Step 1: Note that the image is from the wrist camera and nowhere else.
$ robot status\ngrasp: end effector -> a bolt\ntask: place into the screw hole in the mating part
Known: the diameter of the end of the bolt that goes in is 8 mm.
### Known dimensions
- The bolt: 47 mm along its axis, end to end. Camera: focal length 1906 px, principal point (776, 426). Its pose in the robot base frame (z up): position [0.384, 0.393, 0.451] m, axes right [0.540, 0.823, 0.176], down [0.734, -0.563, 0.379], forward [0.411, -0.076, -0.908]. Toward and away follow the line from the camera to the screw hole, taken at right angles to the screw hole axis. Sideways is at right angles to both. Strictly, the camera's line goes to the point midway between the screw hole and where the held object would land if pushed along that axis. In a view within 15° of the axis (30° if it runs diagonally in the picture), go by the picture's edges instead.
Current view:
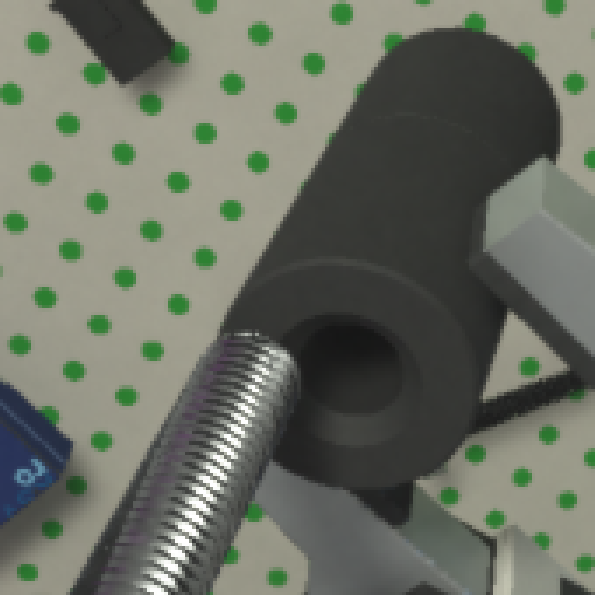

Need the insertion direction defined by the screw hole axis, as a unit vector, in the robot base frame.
[0.00, 0.23, -0.97]
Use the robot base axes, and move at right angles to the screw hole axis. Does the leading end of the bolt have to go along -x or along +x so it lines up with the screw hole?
+x
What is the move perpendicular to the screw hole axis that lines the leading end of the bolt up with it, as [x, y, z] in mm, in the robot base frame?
[4.4, 5.6, 1.3]
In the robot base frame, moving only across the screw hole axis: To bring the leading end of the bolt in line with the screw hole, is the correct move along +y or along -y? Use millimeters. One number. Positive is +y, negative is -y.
+5.6
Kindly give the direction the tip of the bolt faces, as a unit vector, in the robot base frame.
[-0.02, 0.24, -0.97]
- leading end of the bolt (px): (252, 373)
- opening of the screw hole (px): (346, 380)
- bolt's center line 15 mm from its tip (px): (198, 479)
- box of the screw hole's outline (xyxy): [293, 333, 400, 426]
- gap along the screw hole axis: 0.2 mm
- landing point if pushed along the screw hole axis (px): (252, 372)
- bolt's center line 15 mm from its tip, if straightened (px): (197, 475)
